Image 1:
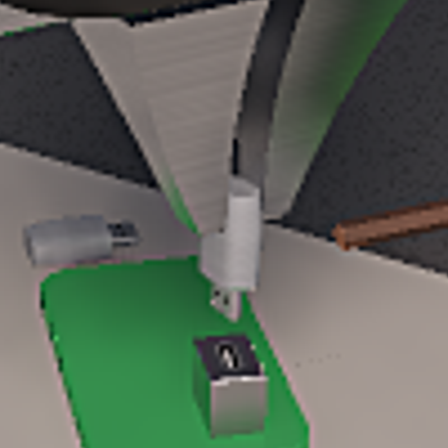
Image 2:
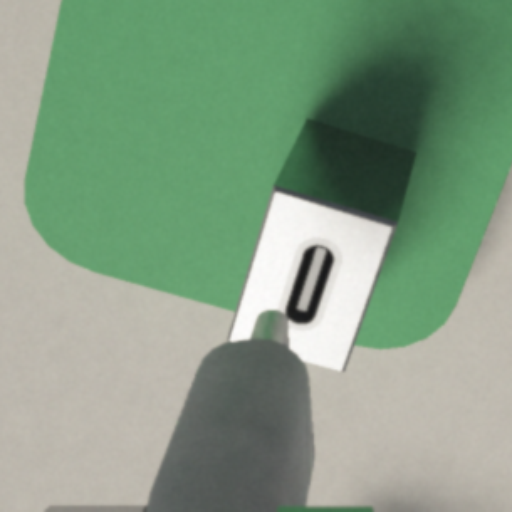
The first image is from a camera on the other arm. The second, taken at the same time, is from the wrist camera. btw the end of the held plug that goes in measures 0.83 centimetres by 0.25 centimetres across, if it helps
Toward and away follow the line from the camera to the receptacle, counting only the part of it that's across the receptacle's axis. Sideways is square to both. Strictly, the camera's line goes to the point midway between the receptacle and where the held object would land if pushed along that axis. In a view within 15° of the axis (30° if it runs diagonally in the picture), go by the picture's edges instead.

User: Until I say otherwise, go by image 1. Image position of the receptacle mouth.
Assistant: (229, 356)
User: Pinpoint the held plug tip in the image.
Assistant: (226, 312)
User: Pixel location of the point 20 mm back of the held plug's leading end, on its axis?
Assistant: (232, 211)
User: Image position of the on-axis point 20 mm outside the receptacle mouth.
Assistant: (231, 262)
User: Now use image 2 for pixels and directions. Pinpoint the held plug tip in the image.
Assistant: (275, 353)
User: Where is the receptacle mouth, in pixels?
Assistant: (309, 285)
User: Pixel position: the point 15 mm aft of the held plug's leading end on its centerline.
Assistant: (234, 498)
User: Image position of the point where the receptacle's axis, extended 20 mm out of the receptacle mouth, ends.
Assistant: (244, 461)
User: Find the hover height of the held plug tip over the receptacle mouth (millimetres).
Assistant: 9 mm
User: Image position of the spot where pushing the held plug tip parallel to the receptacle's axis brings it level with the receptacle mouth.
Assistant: (303, 280)
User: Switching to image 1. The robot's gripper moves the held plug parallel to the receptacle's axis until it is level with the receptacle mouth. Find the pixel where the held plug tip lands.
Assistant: (225, 355)
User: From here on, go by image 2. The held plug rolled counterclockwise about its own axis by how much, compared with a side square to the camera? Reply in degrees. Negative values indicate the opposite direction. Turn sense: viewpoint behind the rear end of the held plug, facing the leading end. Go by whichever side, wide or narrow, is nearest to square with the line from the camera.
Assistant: 17
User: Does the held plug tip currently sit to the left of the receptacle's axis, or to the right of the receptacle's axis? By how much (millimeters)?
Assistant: Left, 1 mm
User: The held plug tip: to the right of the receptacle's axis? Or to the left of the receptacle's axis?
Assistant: Left
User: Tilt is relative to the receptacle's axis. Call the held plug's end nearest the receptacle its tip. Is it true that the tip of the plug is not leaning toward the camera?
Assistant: Yes
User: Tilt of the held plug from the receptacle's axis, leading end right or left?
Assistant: Left
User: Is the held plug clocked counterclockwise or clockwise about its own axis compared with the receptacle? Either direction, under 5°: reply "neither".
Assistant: Counterclockwise
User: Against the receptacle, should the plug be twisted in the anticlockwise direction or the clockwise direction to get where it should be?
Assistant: clockwise
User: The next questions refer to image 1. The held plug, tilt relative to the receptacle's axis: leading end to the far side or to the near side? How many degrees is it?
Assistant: Near side, 5°
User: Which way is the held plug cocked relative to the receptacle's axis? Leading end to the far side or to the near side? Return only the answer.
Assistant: Near side
